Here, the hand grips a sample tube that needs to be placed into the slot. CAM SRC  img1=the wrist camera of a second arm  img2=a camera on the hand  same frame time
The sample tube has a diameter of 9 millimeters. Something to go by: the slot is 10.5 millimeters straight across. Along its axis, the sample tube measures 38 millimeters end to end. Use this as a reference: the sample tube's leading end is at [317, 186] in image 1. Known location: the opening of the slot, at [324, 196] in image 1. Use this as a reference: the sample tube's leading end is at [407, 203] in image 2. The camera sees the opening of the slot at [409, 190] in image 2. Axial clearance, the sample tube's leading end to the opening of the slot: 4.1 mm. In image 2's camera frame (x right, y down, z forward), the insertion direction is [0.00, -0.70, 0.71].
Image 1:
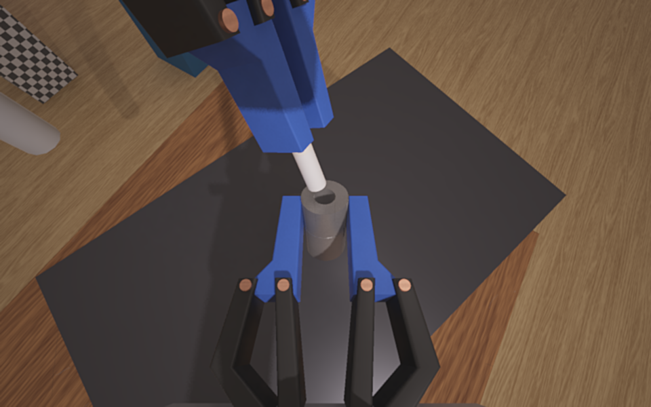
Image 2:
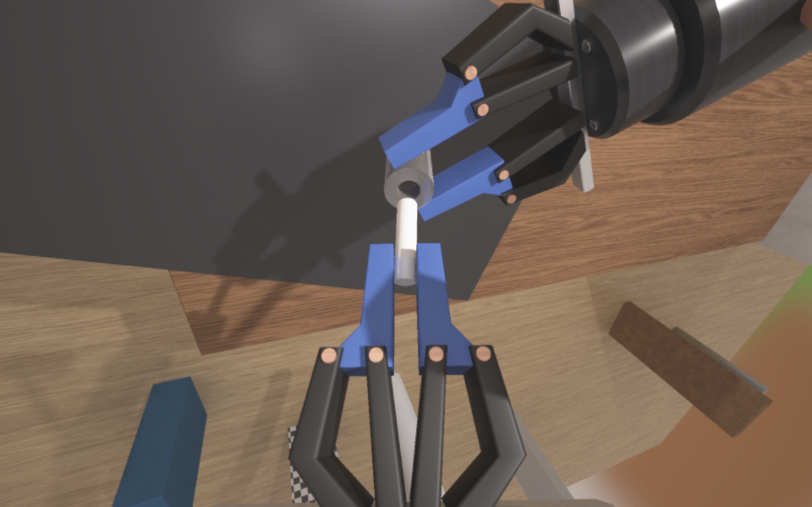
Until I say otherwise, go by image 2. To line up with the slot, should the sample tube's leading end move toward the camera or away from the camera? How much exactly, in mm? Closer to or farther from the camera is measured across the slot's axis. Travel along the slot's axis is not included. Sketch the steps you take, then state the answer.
Image 2: tip at [407, 203], slot at [409, 190]
Image 1: tip at [317, 186], slot at [324, 196]
Let g be the gap along the axis, d the offset away from image 2's camera, and s the offset to the right in image 2
s ≈ -0.9 mm
In image 2 it looks 5.7 mm out along the axis: 0.55 g + 0.83 d = 5.7
In image 1 it looks -3.2 mm across the axis (right is positive): -0.89 d - 0.45 s = -3.2
Solving: g = 4.3 mm, d = 4.1 mm
=> Toward, 4.1 mm

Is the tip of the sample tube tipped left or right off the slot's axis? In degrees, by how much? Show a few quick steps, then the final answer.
Tip at [407, 203]
30 mm back along its center line: [405, 263]
If it were straight, that would be at [407, 248]
The difference has a component of 2.3 px left
At about 2.47 px/mm, that's 2.3 / 2.47 = 0.9 mm
Its back end leans asin(0.9 / 30) = 2° that way, so its tip points right
=> Right, 2°

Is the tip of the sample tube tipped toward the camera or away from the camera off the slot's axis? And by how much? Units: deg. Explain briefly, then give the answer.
If it were straight, the sample tube would be seen about 36° from end-on
It's seen about 56° from end-on
Its back end leans 56 - 36 = 20° away from the camera, so its tip points toward the camera
=> Toward, 20°
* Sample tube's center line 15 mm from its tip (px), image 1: [306, 159]
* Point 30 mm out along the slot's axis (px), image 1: [323, 143]
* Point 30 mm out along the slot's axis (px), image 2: [409, 233]
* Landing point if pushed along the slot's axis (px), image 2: [407, 197]
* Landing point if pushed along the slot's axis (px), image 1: [317, 192]

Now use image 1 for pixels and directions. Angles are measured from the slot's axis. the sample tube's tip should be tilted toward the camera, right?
no

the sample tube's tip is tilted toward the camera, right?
yes
